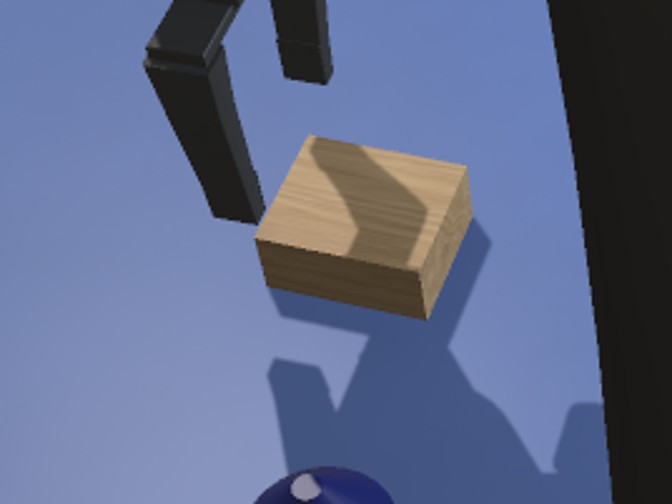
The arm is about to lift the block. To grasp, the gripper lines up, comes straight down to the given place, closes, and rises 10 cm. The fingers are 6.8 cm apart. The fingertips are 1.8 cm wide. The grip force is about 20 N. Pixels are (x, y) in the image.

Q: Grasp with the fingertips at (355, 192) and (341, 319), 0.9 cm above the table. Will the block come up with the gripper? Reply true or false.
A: false
